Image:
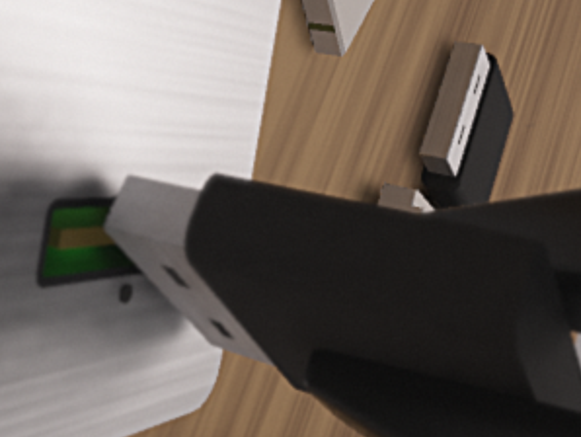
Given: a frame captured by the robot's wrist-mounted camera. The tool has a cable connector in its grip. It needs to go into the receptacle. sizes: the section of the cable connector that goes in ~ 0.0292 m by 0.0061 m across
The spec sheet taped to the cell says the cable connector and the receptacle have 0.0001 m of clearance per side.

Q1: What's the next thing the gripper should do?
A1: Turn the cable connector 30° counterclockwise, as seen from its rear end. Move the cable connector 1.8 mm up in the image and 5.1 mm towards the camera. Then push it straight in.
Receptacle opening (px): [133, 235]
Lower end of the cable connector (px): [171, 265]
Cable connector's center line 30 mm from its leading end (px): [480, 352]
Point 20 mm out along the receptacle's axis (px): [322, 293]
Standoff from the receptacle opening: 2.3 mm
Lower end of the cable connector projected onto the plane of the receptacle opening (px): [152, 259]
